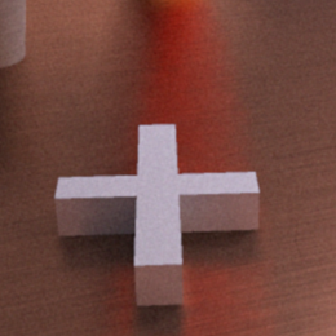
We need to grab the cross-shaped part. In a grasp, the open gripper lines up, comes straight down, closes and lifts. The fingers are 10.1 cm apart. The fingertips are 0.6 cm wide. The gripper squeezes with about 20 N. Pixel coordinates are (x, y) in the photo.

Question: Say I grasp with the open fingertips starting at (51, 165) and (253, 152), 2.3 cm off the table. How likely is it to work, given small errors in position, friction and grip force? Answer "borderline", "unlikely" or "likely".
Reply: unlikely
